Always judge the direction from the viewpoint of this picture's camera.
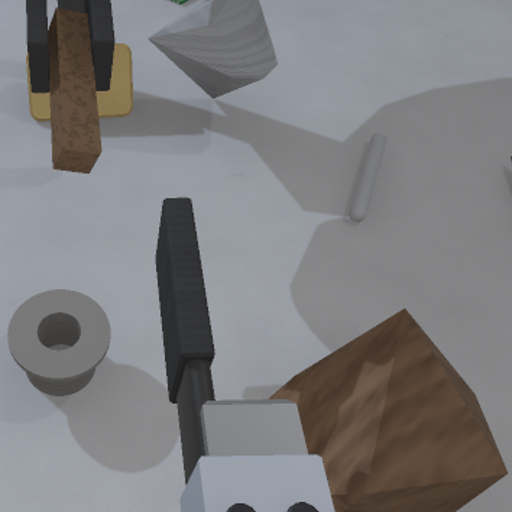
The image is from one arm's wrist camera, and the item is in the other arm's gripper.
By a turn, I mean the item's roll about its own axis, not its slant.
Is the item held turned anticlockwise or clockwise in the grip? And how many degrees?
17 deg clockwise

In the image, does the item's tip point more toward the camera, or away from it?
toward
